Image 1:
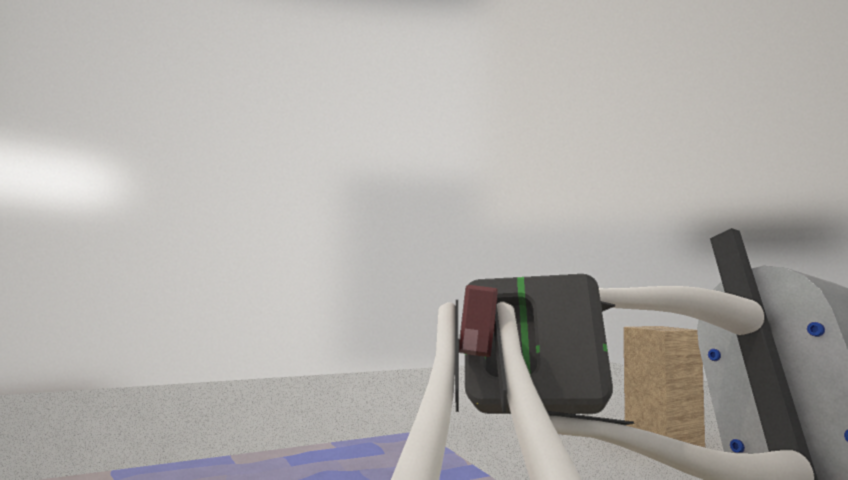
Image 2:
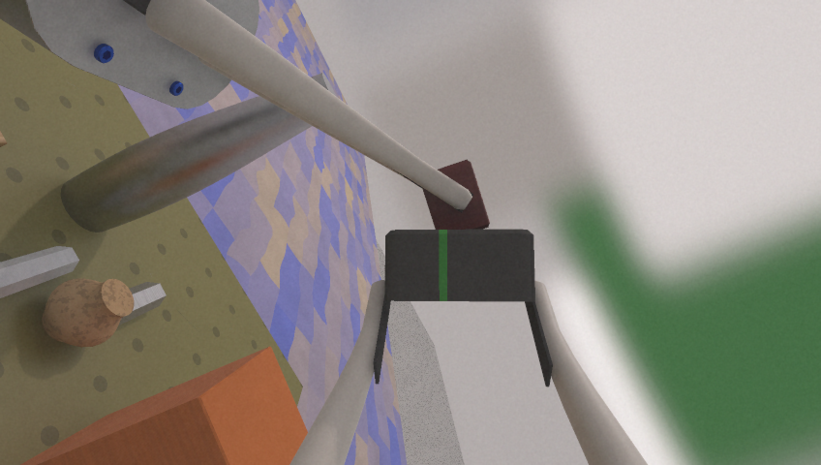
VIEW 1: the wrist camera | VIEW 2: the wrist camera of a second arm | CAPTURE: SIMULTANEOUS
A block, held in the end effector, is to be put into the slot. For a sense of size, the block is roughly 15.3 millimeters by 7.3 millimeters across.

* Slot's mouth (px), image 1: (508, 334)
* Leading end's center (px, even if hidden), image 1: (475, 322)
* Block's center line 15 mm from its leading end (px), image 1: (477, 320)
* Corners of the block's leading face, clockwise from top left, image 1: (466, 294), (489, 297), (483, 351), (460, 347)
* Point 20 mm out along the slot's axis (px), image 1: (502, 307)
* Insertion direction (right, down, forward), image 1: [0.22, 0.47, 0.86]
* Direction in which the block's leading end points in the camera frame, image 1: [0.07, 0.19, 0.98]
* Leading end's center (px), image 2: (465, 233)
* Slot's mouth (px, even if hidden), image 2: (457, 239)
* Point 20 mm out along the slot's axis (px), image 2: (456, 168)
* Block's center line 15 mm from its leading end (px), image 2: (450, 184)
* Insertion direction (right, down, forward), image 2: [0.00, 0.99, -0.11]
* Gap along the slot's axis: 2.5 mm
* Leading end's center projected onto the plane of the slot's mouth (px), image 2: (465, 242)
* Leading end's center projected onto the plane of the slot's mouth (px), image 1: (476, 325)

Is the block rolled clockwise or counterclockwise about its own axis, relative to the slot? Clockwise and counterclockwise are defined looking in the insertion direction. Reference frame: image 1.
Clockwise

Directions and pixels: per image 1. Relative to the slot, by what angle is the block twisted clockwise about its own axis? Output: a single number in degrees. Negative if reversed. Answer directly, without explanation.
7.9

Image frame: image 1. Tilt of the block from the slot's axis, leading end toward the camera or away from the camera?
Away

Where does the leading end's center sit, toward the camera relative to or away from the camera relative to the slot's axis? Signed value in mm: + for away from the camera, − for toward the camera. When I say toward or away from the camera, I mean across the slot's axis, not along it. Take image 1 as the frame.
4.9

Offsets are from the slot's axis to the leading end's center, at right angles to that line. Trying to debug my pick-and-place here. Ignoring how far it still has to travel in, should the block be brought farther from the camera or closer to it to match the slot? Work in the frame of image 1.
Closer

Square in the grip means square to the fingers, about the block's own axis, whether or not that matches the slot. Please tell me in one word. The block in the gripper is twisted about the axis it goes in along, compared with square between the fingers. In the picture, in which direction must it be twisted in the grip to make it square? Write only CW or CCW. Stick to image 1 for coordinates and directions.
CCW

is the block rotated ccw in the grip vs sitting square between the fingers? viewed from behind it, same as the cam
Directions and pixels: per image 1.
no

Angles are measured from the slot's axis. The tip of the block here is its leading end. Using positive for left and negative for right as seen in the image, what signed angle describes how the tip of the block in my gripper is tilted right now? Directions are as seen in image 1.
3.8°

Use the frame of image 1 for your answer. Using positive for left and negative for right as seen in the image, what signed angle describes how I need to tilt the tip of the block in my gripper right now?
-3.8°

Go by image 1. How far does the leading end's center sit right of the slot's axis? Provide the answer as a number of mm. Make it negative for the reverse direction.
-7.4

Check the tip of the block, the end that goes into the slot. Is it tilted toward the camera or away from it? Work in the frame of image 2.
Away from it

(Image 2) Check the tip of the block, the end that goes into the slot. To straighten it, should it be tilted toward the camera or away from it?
Toward the camera
